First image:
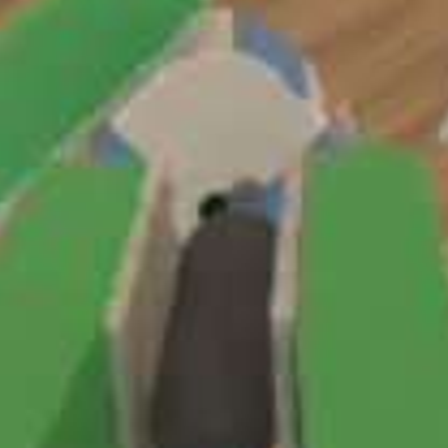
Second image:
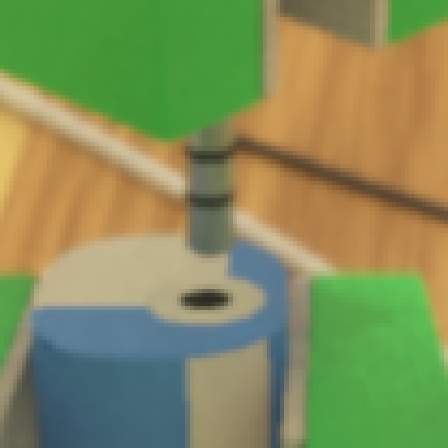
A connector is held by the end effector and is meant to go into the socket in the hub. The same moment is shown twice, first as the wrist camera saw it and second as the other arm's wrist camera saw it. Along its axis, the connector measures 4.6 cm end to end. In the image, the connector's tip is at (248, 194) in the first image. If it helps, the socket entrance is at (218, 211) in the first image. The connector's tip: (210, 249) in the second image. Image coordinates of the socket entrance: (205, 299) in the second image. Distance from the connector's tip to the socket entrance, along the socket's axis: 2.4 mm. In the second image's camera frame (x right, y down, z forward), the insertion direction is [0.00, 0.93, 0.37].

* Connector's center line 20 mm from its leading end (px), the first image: (233, 295)
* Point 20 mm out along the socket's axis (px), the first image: (217, 289)
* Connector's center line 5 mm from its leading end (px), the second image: (209, 187)
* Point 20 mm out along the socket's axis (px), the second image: (197, 25)
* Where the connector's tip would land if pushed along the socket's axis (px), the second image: (211, 280)
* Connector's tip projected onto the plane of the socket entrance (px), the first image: (248, 186)
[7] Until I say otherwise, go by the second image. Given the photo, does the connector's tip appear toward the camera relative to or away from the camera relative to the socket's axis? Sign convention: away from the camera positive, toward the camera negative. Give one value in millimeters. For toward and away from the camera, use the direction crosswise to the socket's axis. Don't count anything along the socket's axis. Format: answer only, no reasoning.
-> +3.5
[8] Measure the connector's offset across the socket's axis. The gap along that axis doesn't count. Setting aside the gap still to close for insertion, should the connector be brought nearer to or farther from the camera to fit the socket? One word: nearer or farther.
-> nearer
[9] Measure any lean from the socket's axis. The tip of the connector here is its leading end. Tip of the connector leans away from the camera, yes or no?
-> Yes
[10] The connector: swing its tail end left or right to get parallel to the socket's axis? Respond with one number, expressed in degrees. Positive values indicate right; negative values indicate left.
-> -1
